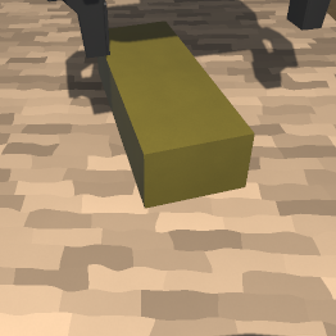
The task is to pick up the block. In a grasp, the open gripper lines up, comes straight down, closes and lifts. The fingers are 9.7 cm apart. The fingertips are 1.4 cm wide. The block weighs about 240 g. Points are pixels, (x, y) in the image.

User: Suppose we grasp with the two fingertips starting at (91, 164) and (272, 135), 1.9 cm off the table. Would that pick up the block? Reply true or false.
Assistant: true
